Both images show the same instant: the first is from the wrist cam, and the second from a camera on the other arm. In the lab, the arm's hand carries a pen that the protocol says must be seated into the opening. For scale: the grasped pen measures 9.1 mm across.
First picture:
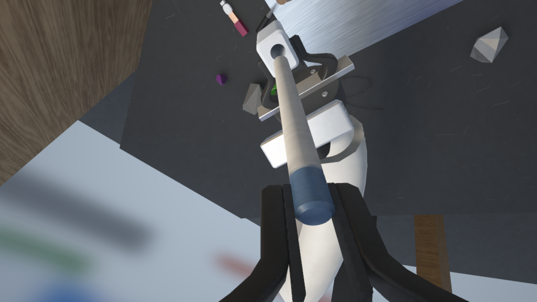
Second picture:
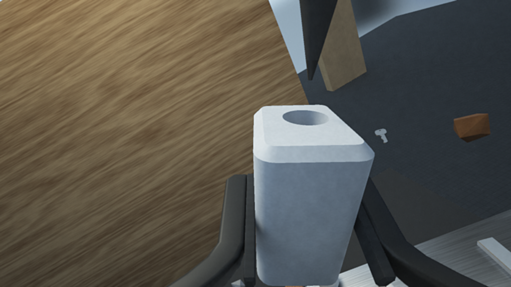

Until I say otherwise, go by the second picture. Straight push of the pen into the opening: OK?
Yes. It's lined up and straight, so slide it straight in.
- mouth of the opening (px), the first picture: (278, 52)
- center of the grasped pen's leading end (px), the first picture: (279, 55)
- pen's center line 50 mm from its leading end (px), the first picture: (285, 85)
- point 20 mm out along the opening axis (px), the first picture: (280, 61)
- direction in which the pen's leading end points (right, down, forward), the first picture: [-0.02, -0.64, 0.76]
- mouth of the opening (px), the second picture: (305, 116)
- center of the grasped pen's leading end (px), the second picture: (310, 80)
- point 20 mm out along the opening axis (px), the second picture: (314, 19)
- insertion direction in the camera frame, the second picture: [0.03, 0.89, 0.46]
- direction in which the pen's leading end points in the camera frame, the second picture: [0.02, 0.89, 0.45]
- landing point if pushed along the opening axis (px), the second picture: (306, 116)
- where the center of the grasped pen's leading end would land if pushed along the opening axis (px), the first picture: (278, 51)
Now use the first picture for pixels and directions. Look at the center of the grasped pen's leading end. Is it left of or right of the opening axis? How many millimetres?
right, 0.3 mm
